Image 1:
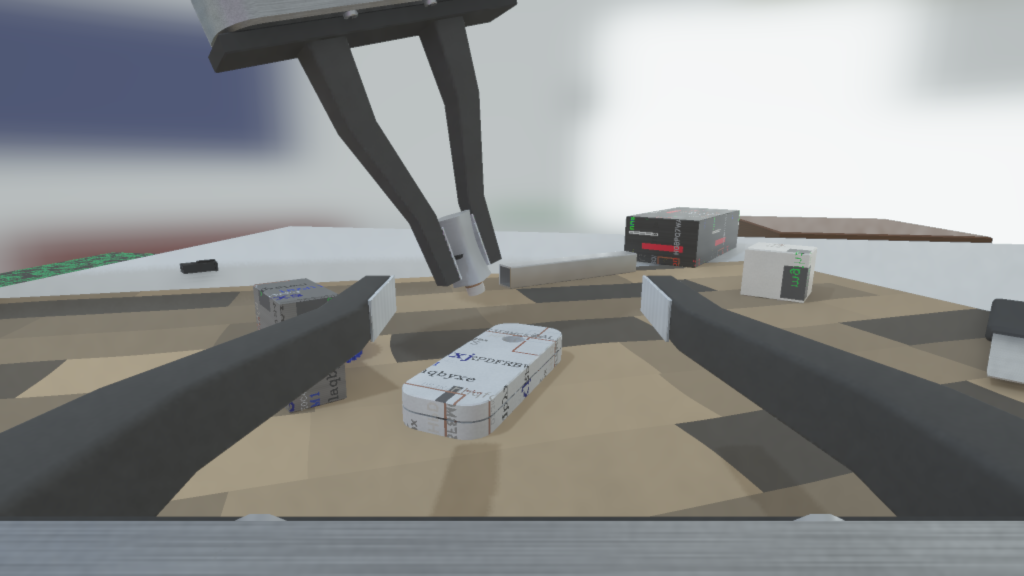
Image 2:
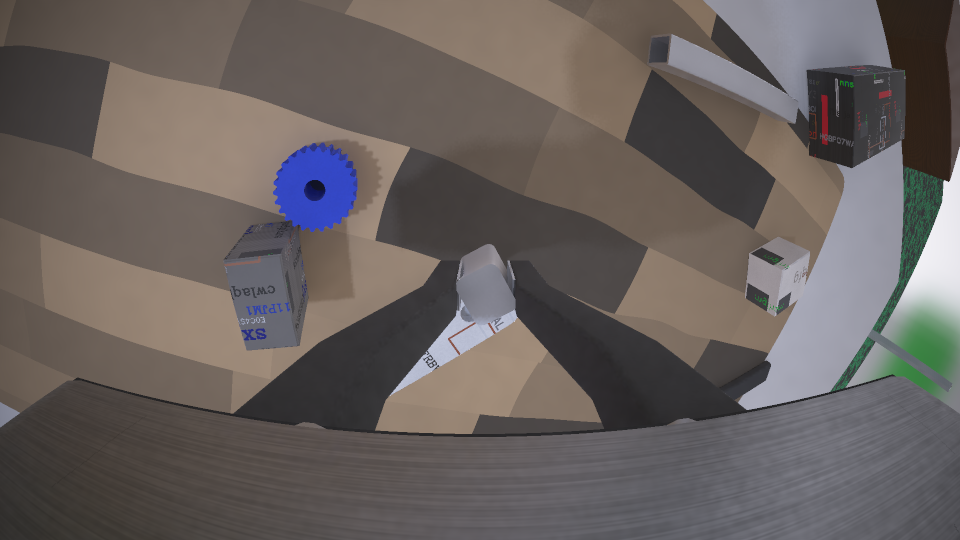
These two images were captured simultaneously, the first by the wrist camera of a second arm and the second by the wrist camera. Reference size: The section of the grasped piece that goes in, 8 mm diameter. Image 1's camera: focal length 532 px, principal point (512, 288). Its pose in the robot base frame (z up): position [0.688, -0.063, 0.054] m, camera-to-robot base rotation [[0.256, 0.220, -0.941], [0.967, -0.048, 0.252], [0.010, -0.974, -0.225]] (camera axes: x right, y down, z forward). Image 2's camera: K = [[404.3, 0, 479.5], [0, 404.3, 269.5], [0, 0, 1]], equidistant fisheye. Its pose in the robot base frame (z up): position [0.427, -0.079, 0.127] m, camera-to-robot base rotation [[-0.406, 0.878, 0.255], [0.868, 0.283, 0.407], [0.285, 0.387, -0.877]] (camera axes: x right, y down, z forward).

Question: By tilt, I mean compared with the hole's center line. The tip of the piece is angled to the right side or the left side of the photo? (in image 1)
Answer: It is angled to the right side.
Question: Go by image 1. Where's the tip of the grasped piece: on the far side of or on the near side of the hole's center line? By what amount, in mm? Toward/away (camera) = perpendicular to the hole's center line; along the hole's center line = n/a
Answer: far side, 23 mm
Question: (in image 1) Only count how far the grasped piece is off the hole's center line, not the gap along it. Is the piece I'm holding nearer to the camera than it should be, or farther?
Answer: It's farther than it should be.
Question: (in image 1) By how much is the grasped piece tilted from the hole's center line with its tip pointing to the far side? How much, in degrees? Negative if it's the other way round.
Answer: +3
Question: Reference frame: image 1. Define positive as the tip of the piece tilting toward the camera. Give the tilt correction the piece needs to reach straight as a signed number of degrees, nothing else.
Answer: 3
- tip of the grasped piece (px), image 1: (477, 292)
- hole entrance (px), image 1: (513, 338)
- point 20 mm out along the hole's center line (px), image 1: (514, 291)
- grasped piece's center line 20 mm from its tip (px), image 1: (461, 250)
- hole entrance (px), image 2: (470, 312)
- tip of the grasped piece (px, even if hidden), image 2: (484, 265)
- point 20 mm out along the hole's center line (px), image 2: (485, 337)
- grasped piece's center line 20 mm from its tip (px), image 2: (485, 280)
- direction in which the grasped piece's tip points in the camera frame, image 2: [0.00, -0.25, 0.97]
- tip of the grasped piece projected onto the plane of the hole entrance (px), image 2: (474, 251)
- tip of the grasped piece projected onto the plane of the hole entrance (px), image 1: (477, 322)
